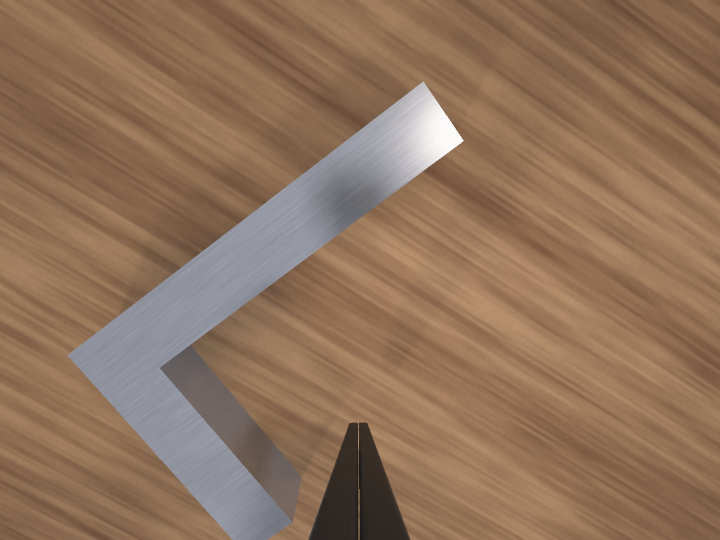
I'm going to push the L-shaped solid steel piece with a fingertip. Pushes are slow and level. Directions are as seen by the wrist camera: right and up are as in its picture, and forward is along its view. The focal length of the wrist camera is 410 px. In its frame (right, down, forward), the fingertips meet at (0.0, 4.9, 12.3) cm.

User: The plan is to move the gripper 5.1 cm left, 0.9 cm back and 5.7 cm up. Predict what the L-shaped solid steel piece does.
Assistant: It slides along with almost no turn.

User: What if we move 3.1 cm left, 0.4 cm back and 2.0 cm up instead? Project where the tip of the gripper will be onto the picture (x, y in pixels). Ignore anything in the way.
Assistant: (249, 367)
